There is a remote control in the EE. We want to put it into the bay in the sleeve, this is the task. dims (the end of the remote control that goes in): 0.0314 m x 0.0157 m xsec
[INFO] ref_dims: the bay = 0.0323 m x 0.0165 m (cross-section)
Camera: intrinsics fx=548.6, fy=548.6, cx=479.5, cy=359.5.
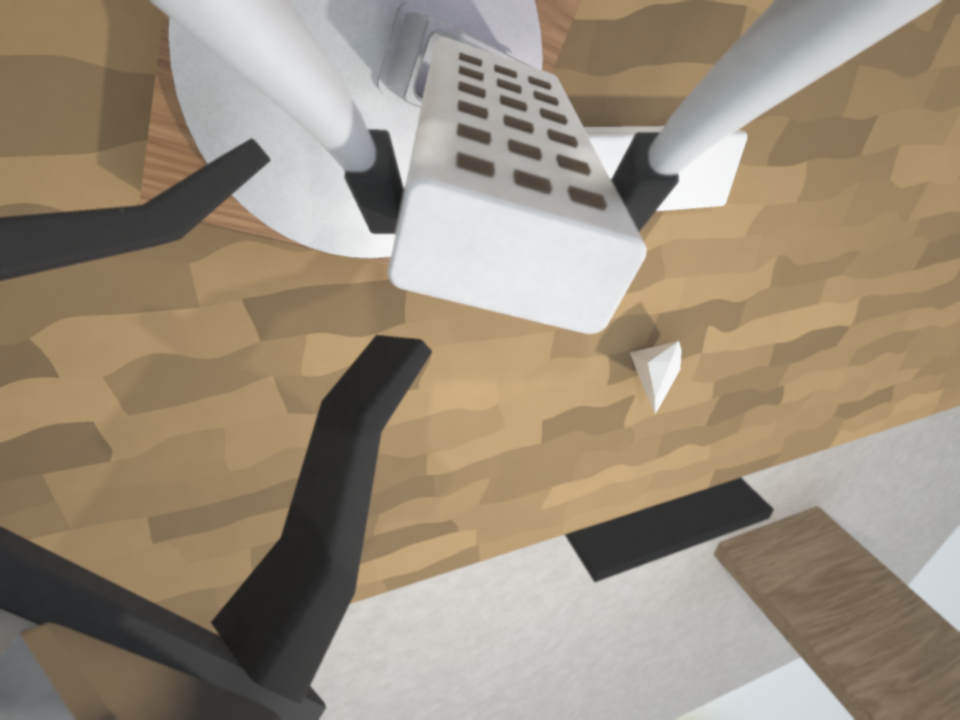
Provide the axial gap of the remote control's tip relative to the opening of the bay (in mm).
17.3

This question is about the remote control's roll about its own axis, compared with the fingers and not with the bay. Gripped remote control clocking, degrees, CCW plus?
-16°

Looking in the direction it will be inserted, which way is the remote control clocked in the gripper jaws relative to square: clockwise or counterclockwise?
Clockwise

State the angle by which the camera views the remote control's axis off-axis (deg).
14

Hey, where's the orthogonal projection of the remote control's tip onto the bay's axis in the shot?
(501, 98)

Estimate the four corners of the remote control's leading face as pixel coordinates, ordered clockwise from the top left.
(438, 36), (558, 78), (537, 136), (424, 100)

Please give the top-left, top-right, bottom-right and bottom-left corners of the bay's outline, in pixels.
(434, 28), (535, 78), (511, 136), (413, 95)

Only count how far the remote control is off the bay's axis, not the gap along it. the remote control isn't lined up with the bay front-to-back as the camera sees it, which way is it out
forward, toward the camera

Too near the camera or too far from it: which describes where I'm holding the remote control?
Too near the camera.

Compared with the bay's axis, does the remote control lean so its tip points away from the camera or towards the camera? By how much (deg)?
17° away

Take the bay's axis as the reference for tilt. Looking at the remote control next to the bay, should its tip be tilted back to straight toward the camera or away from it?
Its tip should be tilted back toward the camera.

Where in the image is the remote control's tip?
(490, 89)

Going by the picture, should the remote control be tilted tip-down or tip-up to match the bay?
tip-down

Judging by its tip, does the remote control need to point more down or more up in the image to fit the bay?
down

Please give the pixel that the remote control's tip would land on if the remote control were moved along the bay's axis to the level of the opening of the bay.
(465, 78)

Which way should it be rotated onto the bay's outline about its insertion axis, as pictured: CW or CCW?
CW

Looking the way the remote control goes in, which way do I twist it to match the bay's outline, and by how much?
Clockwise, 8°

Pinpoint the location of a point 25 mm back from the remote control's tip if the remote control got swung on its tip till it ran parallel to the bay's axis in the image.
(536, 110)

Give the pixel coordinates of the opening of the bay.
(476, 86)

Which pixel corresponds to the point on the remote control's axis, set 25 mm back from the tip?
(495, 121)

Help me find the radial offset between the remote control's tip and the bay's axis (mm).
3.7

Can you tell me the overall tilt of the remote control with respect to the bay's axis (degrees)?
21
